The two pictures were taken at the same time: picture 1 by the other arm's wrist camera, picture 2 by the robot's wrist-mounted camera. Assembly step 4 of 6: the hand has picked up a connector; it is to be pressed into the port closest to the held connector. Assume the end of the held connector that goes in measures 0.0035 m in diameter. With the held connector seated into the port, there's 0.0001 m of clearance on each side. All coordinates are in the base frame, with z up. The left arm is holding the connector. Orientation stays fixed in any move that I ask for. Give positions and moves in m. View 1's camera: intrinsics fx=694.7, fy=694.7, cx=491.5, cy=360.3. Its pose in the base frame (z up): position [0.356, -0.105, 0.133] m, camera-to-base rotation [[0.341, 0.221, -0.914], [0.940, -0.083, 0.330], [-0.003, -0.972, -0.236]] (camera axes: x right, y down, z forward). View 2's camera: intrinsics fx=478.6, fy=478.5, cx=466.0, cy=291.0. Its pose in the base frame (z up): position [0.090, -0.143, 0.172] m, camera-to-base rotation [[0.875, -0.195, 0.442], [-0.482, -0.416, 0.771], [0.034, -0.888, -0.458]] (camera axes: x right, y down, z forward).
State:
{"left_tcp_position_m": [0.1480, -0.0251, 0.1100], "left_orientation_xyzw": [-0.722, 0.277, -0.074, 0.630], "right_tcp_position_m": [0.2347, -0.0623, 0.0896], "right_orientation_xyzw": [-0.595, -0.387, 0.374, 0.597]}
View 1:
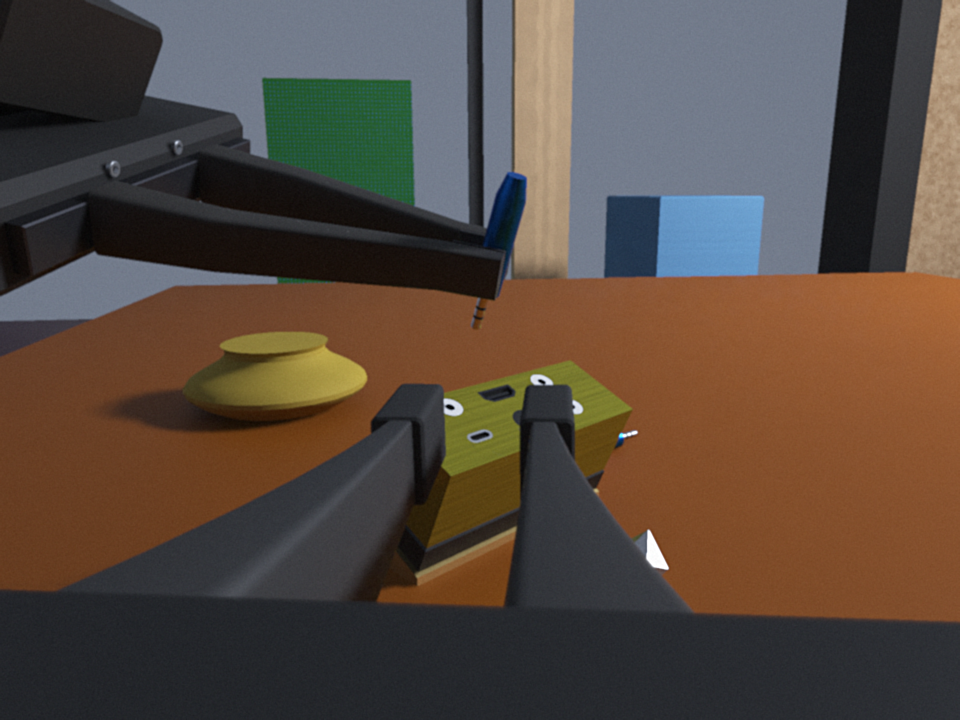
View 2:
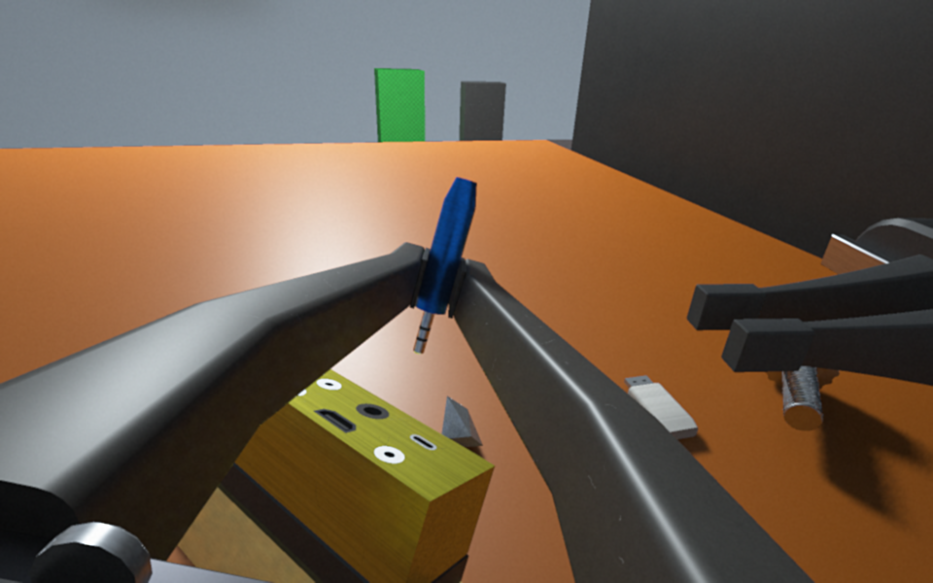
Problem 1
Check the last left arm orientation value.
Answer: [-0.722, 0.277, -0.074, 0.630]

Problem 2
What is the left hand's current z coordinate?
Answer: 0.1100

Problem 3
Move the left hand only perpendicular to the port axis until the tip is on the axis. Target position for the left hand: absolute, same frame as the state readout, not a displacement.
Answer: [0.1480, -0.0251, 0.1100]
